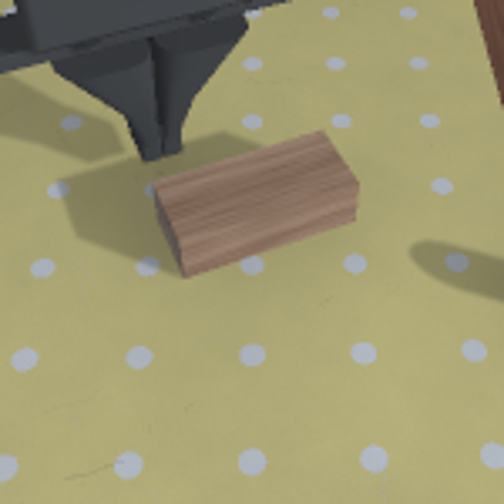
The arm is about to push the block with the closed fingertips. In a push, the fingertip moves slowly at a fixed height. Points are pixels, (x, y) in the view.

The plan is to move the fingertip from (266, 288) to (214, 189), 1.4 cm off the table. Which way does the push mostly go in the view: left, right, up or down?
up

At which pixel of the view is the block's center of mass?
(256, 201)

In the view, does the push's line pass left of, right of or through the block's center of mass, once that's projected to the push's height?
Left of it

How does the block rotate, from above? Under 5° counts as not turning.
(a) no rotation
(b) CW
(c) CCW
b
